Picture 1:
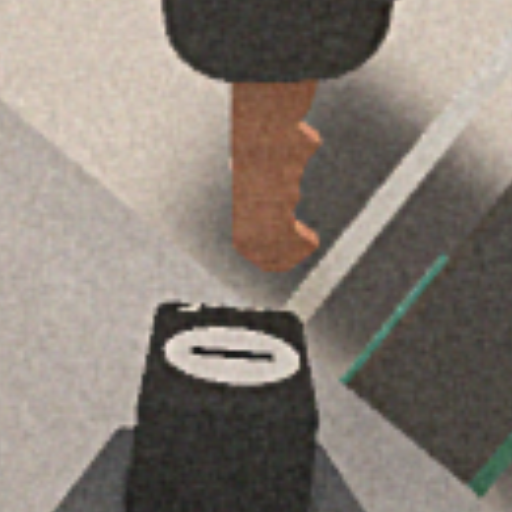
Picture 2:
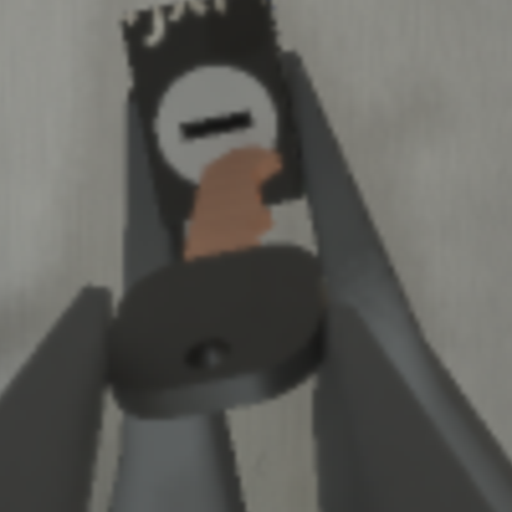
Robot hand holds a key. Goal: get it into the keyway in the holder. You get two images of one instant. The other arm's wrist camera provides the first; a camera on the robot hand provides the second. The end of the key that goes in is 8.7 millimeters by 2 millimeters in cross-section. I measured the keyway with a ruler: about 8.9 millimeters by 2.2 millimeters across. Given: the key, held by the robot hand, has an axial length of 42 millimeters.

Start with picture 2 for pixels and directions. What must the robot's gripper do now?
Tilt the key's rear end 2° right and 21° up in the image, pivoting on its tip. Turn it 2° clockwise, as seen from its rear end. Move the key 3.8 mm left and 2.0 mm up in the image. Then push it straight in.
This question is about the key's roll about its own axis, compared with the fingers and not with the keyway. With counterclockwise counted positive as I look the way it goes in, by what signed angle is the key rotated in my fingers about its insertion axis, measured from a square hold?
20°
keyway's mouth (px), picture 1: (232, 354)
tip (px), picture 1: (275, 264)
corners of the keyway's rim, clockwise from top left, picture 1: (191, 346), (273, 353), (273, 362), (190, 355)
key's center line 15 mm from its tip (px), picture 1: (276, 141)
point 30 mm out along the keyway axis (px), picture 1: (261, 79)
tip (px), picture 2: (244, 154)
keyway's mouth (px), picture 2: (216, 125)
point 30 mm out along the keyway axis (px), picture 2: (199, 159)
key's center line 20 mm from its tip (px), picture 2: (229, 252)
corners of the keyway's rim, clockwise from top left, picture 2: (179, 124), (250, 109), (254, 127), (182, 142)
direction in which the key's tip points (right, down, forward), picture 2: [0.07, -0.34, 0.94]
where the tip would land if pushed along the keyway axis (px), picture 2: (248, 142)
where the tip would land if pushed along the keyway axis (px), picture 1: (264, 367)
